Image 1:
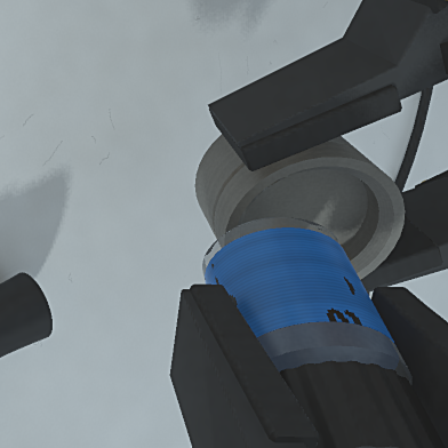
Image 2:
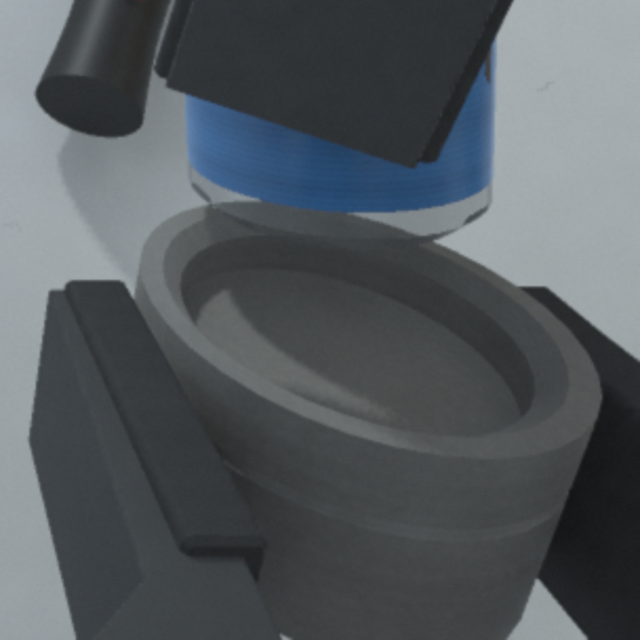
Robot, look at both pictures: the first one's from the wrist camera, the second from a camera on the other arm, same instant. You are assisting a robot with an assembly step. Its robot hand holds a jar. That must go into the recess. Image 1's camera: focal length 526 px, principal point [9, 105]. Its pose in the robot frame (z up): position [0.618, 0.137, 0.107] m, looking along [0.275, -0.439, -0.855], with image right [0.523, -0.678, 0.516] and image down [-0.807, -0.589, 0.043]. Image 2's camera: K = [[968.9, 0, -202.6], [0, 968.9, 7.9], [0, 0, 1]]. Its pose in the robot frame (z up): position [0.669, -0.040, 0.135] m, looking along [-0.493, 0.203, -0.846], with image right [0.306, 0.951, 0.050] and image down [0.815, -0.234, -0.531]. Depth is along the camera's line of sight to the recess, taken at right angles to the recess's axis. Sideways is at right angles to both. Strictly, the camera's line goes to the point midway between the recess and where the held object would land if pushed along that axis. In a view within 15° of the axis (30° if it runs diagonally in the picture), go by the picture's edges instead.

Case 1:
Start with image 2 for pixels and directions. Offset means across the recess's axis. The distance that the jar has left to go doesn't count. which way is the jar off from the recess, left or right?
left
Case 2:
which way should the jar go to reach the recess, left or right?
right
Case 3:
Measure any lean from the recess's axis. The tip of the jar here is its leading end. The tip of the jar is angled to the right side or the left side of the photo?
It is angled to the right side.
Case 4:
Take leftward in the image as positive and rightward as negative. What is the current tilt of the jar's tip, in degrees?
-11°
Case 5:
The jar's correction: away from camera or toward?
Toward the camera.
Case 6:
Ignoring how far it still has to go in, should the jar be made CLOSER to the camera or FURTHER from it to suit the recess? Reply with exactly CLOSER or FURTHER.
CLOSER
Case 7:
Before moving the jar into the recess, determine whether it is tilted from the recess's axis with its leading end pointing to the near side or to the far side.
near side
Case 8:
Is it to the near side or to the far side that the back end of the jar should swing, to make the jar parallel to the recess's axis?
near side
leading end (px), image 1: [267, 255]
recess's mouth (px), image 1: [312, 232]
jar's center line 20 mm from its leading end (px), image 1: [301, 342]
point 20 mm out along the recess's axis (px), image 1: [365, 299]
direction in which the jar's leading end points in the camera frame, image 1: [0.08, -0.58, 0.81]
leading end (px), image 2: [330, 198]
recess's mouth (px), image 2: [349, 304]
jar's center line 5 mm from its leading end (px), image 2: [330, 153]
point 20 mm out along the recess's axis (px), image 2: [398, 116]
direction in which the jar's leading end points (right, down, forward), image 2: [0.12, 0.97, 0.20]
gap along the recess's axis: 5.0 mm
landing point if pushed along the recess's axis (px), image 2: [321, 239]
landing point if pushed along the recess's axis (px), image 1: [257, 240]
